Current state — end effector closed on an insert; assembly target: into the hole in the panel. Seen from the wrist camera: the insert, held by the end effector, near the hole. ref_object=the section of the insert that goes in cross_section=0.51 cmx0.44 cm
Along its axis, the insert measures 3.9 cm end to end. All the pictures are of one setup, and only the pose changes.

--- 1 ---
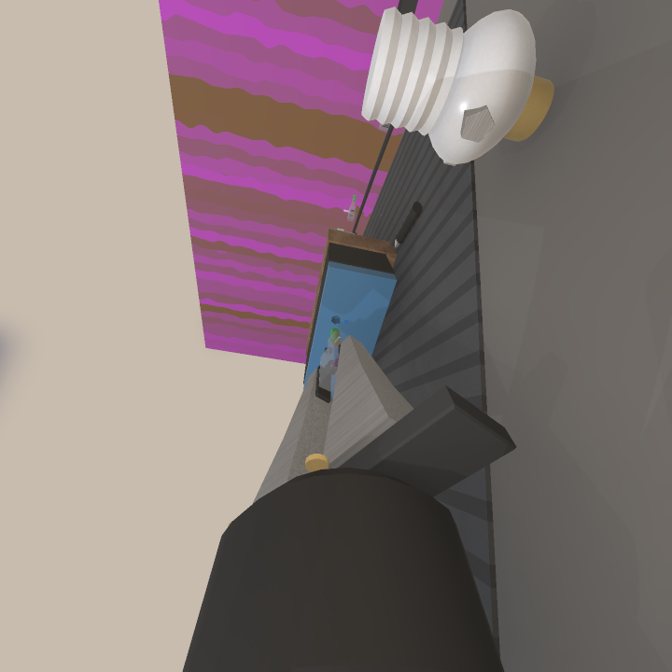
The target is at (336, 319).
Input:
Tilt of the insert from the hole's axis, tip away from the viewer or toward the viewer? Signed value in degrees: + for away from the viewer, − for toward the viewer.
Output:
0
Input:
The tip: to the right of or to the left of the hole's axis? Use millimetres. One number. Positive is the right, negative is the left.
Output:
-1
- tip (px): (335, 331)

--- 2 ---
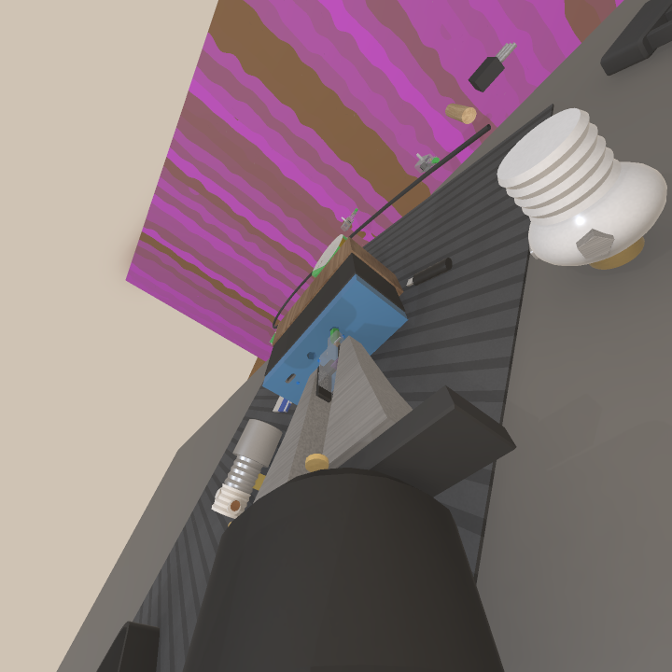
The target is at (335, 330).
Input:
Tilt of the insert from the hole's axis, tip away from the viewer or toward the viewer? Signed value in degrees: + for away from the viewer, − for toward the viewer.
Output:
0
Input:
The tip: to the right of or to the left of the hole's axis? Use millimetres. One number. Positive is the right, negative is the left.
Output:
0
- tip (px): (335, 331)

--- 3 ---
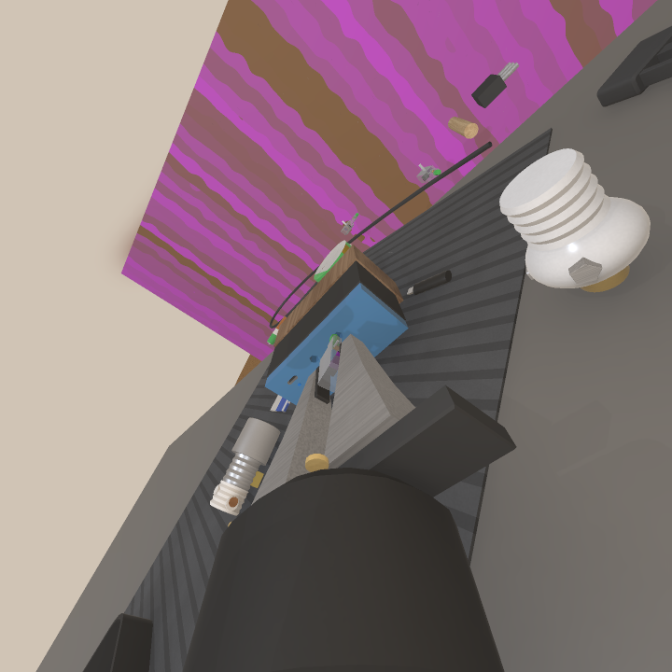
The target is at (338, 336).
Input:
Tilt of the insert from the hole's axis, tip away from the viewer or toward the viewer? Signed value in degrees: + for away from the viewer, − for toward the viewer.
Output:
7
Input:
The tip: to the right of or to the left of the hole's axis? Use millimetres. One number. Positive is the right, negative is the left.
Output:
-2
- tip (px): (334, 337)

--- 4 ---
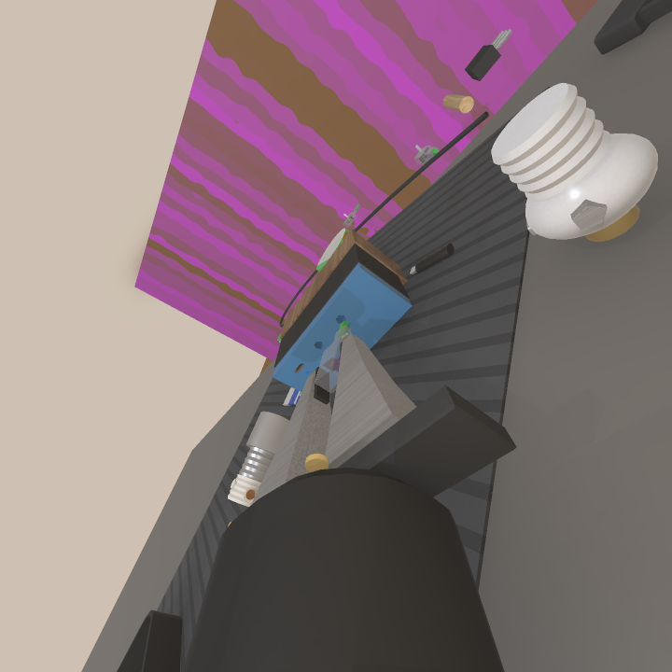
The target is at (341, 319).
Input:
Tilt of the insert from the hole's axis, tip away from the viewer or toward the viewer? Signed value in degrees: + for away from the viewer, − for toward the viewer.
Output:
-8
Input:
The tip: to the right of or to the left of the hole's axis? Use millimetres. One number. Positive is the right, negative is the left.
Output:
2
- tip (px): (345, 324)

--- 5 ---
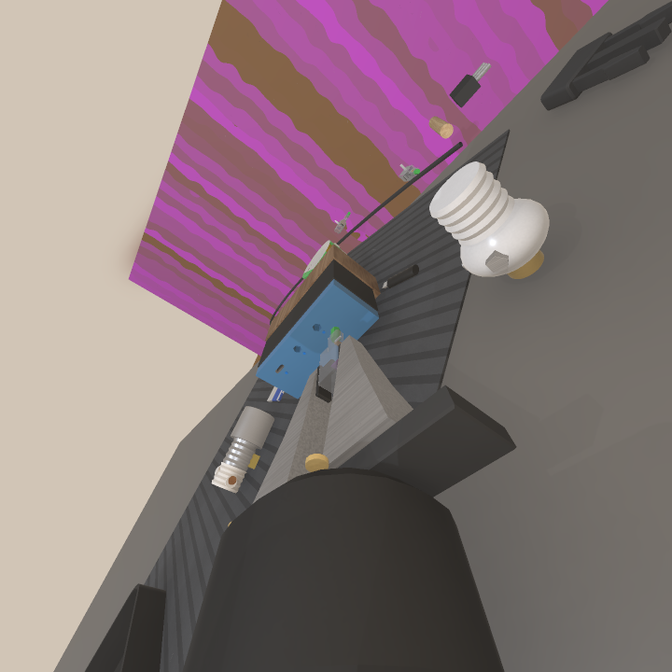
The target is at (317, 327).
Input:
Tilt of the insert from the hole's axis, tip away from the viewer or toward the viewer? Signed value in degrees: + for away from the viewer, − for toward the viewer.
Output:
-1
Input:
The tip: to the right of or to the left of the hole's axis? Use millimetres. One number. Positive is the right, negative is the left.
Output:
11
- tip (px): (335, 330)

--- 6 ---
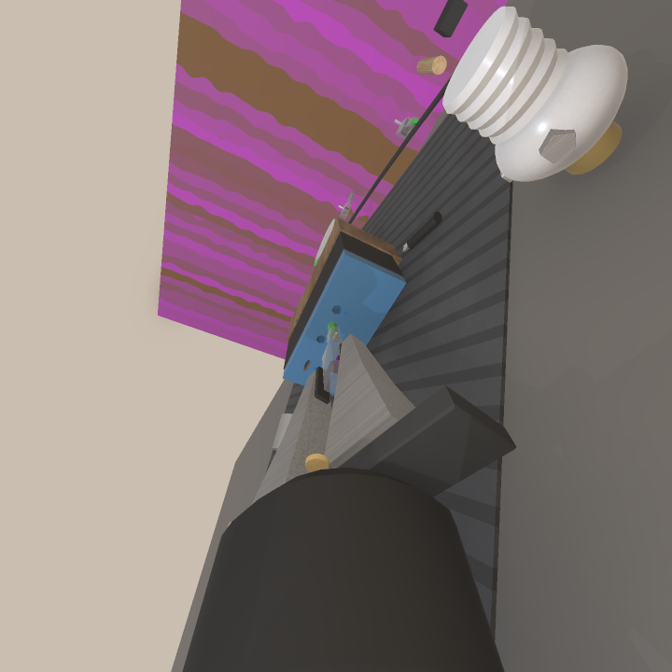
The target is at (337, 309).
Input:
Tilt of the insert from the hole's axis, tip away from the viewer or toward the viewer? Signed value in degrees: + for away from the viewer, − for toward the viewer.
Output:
-8
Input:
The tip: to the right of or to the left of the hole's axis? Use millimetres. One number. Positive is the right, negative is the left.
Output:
-3
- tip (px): (332, 325)
